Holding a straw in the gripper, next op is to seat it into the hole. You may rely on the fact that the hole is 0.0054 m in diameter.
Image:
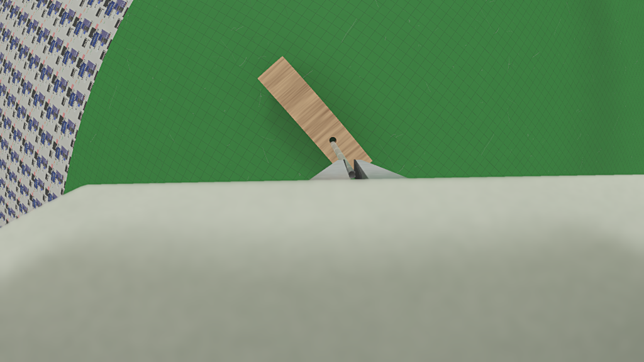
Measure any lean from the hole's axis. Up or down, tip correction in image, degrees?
Down 2°
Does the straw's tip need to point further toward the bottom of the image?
Yes
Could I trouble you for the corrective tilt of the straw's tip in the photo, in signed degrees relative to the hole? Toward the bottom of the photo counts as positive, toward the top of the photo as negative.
+2°
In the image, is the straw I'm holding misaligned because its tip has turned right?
No
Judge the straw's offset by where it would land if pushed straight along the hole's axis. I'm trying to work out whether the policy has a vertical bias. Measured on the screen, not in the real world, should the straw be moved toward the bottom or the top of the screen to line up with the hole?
Top
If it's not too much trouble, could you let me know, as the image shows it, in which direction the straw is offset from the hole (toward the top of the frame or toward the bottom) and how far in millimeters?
Toward the bottom of the frame, 2.2 mm
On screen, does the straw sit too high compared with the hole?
No
